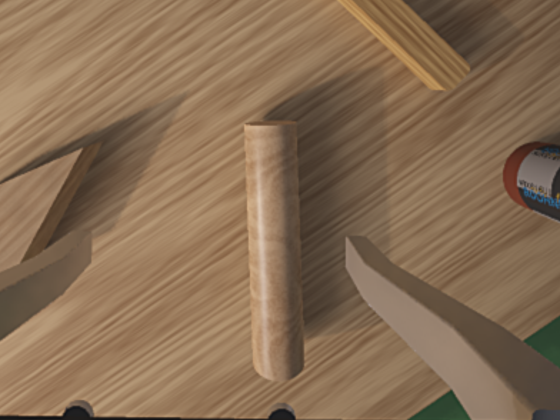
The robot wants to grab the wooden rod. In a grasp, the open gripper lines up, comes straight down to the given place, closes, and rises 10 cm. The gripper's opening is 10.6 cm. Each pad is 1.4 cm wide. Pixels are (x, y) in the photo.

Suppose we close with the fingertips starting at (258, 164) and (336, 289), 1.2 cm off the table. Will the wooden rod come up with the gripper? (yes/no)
no
